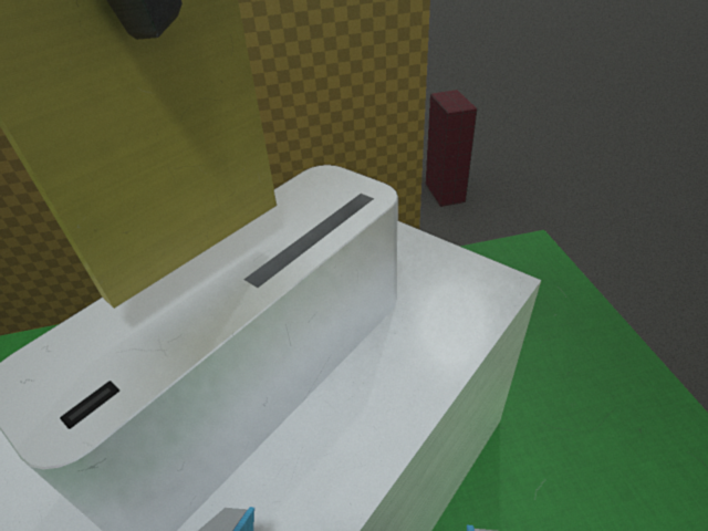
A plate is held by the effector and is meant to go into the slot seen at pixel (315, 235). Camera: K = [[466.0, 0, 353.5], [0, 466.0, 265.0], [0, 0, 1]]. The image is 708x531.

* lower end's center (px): [199, 248]
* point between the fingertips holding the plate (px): [127, 30]
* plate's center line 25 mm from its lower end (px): [171, 169]
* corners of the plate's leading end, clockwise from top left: [104, 299], [266, 200], [277, 206], [114, 309]
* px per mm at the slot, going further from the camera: 1.9
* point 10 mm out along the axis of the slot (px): [311, 209]
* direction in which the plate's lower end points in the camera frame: [0.04, 0.73, 0.68]
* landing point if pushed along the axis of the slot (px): [210, 277]
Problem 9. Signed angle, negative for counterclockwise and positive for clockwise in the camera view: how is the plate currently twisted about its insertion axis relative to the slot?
2°
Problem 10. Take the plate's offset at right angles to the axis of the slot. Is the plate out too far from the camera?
No
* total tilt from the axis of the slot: 1 deg
